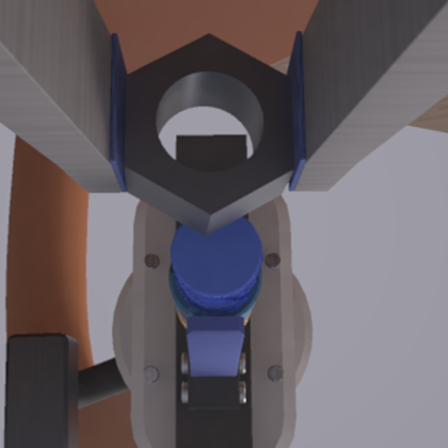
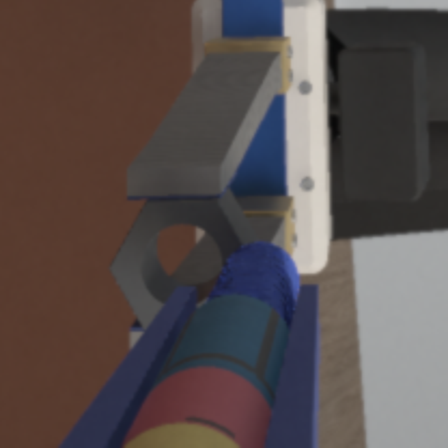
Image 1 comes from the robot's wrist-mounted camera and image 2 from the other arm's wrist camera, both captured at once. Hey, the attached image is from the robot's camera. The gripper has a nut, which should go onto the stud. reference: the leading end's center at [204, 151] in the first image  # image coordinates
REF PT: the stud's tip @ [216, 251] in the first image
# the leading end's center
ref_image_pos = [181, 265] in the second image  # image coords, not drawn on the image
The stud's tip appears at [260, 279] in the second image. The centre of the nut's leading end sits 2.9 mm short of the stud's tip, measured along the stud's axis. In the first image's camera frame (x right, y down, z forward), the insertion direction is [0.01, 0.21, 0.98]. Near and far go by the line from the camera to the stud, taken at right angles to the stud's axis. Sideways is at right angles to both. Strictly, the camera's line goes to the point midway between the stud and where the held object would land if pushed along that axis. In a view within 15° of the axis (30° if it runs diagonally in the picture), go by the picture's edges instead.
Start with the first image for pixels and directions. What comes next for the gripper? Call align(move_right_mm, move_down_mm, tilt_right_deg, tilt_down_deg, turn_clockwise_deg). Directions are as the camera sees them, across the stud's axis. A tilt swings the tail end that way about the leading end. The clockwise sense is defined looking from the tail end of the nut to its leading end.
align(2.0, 16.5, -4, 3, 0)
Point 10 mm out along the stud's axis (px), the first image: [217, 239]
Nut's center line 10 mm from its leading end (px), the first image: [208, 129]
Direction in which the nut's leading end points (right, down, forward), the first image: [-0.06, 0.25, 0.97]
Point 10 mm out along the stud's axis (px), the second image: [267, 260]
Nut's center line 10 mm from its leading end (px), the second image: [191, 250]
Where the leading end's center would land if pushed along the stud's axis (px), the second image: [178, 271]
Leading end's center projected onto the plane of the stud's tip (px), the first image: [204, 156]
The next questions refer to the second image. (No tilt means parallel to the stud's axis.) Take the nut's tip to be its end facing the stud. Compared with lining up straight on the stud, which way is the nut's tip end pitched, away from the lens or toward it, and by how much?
Toward the lens, 5°
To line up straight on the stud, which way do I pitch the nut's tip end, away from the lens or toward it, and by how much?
Away from the lens, 5°
